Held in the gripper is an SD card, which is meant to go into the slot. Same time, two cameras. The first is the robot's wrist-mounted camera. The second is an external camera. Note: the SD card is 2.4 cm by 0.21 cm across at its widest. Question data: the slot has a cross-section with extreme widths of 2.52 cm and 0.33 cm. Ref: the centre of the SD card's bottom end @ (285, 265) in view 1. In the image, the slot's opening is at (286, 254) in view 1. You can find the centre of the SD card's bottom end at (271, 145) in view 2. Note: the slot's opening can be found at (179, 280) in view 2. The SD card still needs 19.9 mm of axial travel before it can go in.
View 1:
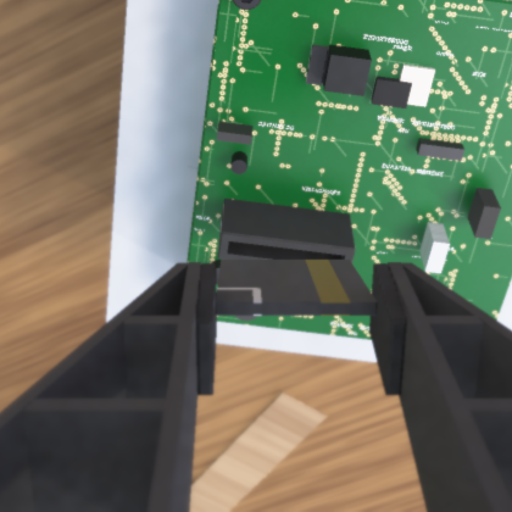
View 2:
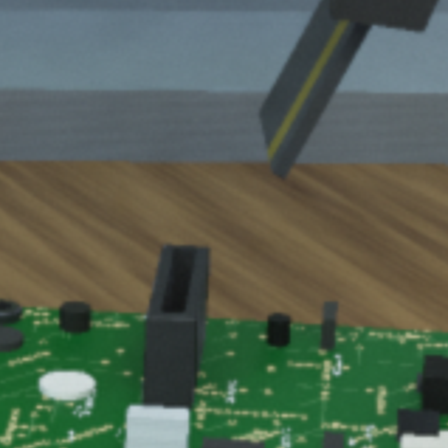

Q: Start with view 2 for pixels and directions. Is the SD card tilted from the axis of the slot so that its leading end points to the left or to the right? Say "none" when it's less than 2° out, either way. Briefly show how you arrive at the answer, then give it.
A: Leading end at (271, 145)
10 mm back along its center line: (305, 83)
If it were straight, that would be at (275, 76)
The difference has a component of 30.7 px to the right
At about 7.24 px/mm, that's 30.7 / 7.24 = 4.2 mm
Its back end leans asin(4.2 / 10) = 25° that way, so its leading end points to the left
Answer: Left
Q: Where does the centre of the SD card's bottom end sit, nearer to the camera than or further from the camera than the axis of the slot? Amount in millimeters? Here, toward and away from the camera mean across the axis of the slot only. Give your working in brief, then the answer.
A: View 2: leading end at (271, 145), slot at (179, 280)
View 1: leading end at (285, 265), slot at (286, 254)
Let g be the gap along the axis, d the offset away from view 2's camera, and s the offset to the right in view 2
s ≈ 11.9 mm
In view 2 it looks 19.2 mm out along the axis: 0.93 g + 0.36 d - 0.01 s = 19.2
In view 1 it looks -0.2 mm across the axis (right is positive): -0.99 d + 0.13 s = -0.2
Solving: g = 20.1 mm, d = 1.8 mm
Answer: 1.8 mm further
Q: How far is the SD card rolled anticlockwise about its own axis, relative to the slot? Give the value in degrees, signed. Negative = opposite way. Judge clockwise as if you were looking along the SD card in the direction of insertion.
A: +8
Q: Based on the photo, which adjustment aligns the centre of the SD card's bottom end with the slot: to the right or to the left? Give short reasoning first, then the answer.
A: Leading end at (271, 145), slot at (179, 280)
Gap along the axis ≈ 19.9 mm
Pushed straight in, it lands at (262, 279)
Its miss has a component of 82.8 px to the right
Scale that way ≈ 6.99 px/mm
Offset = 82.8 / 6.99 = 11.8 mm
Answer: Left
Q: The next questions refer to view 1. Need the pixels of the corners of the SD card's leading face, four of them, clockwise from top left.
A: (221, 259), (349, 259), (349, 270), (221, 270)
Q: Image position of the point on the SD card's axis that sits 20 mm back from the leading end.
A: (291, 290)
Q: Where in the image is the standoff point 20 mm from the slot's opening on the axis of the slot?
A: (287, 315)
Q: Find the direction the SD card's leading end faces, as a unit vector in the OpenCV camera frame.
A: [0.00, -0.06, 1.00]
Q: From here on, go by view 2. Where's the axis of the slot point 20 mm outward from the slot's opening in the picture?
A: (186, 145)
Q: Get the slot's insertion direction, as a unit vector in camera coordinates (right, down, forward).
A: [0.00, 0.87, 0.49]
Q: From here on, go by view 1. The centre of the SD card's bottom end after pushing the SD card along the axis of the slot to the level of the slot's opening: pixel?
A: (283, 207)
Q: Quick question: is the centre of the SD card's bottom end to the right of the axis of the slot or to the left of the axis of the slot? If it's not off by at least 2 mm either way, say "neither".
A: neither
